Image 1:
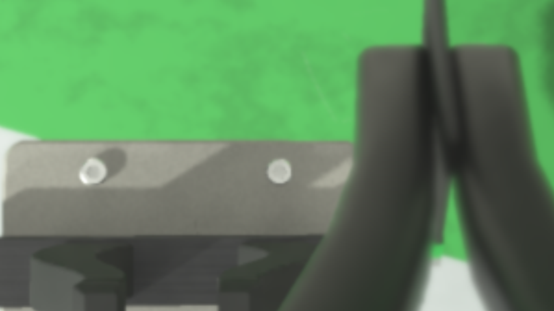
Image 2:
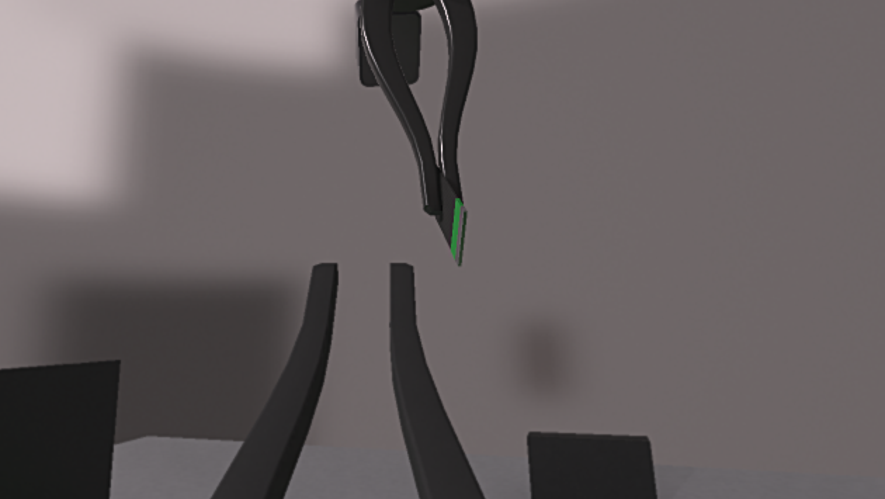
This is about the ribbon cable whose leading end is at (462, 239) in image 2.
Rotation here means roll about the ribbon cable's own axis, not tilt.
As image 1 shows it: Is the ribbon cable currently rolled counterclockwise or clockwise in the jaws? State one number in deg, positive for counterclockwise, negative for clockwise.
4
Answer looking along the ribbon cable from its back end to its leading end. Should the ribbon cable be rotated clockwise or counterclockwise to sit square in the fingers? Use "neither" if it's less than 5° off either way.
neither
